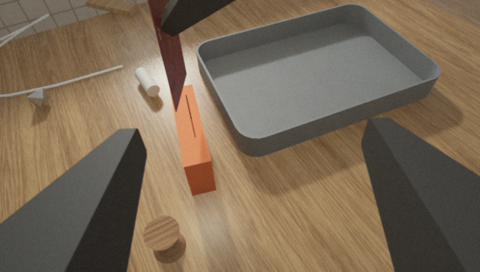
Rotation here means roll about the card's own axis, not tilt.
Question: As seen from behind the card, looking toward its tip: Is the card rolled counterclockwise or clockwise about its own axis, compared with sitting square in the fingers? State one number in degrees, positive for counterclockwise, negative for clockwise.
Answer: -17

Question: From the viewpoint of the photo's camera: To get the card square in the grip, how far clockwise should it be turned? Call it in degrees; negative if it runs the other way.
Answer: -17

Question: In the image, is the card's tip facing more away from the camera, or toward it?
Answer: Away

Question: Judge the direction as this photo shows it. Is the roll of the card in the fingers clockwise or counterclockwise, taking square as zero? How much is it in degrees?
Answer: Clockwise, 17°
